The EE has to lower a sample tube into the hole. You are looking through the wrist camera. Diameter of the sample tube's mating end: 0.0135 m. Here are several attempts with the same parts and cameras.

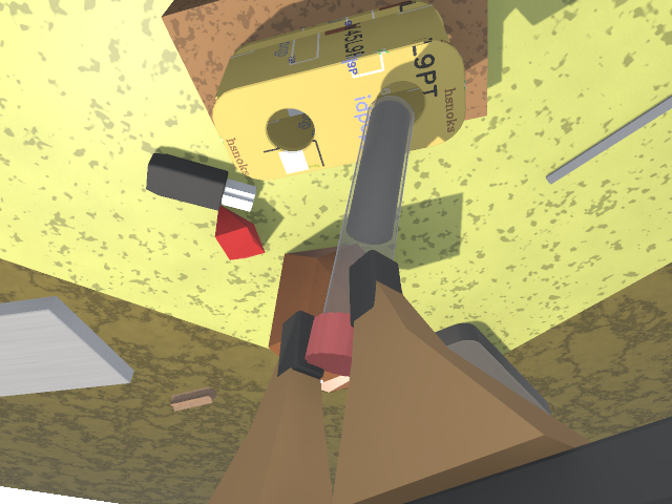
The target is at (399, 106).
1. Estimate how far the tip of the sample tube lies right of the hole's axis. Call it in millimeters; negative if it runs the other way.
-3

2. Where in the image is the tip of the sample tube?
(391, 112)

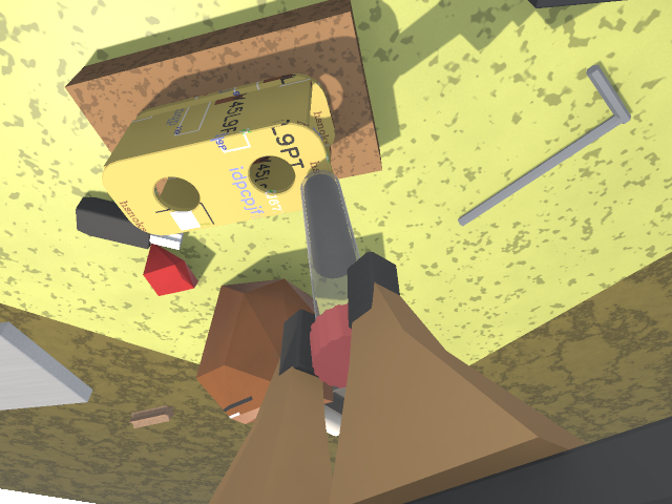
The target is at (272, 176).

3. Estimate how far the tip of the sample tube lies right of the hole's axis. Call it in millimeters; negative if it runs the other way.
16

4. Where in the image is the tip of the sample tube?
(320, 187)

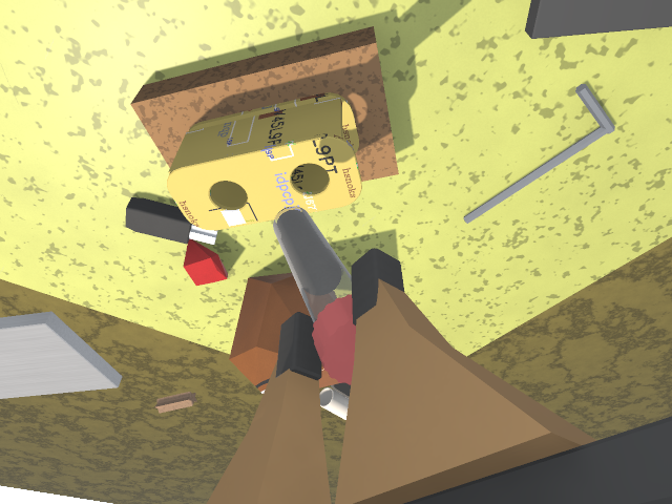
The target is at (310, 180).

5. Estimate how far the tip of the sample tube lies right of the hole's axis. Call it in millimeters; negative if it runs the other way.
-5

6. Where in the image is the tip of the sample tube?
(291, 223)

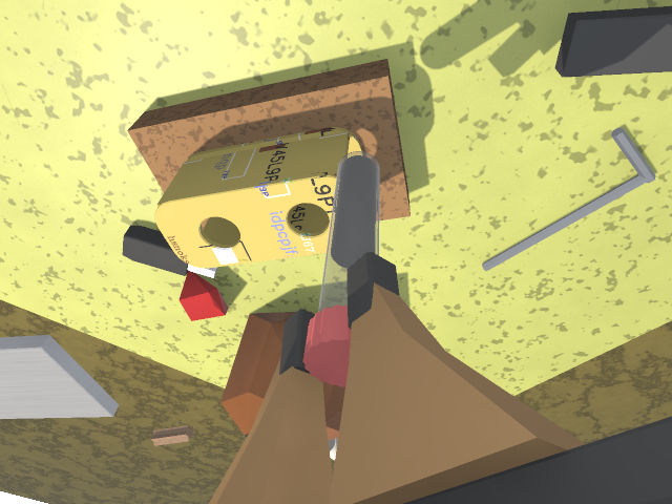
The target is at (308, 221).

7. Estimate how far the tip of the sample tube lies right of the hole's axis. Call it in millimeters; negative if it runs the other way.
15

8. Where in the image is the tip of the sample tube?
(358, 168)

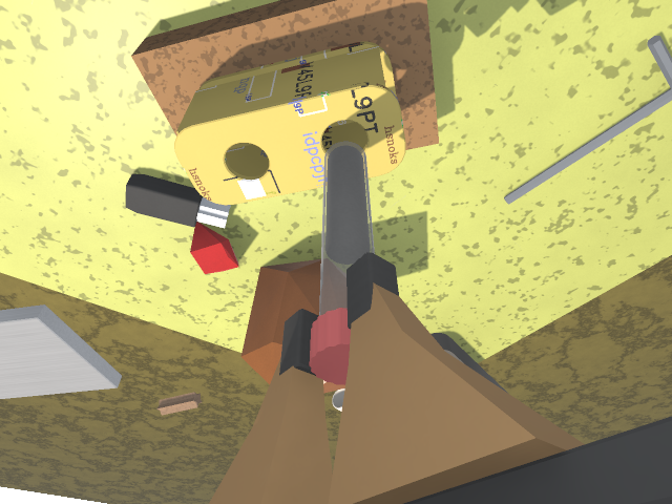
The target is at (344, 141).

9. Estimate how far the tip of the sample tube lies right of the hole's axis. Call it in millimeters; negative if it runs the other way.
0

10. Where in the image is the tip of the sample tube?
(345, 158)

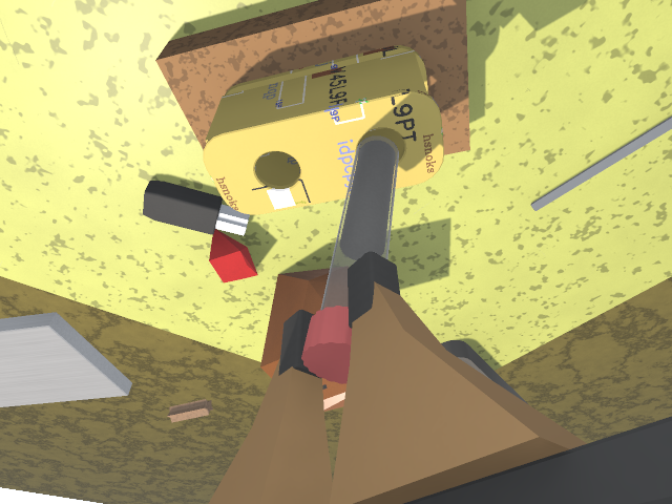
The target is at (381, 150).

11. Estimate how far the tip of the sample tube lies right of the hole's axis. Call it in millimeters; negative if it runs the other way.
-1

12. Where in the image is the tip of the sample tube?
(377, 152)

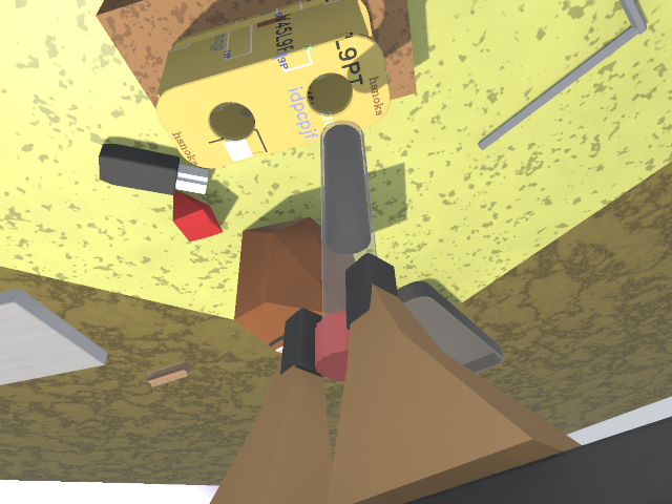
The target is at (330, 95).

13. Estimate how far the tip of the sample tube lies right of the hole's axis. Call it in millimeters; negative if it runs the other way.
1

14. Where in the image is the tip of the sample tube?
(342, 136)

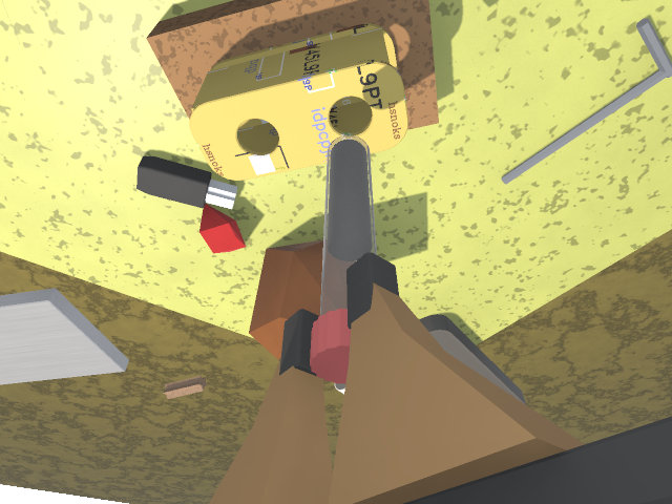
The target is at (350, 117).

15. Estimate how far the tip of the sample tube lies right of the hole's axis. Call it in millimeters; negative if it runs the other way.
-1

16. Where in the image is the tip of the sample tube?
(348, 151)
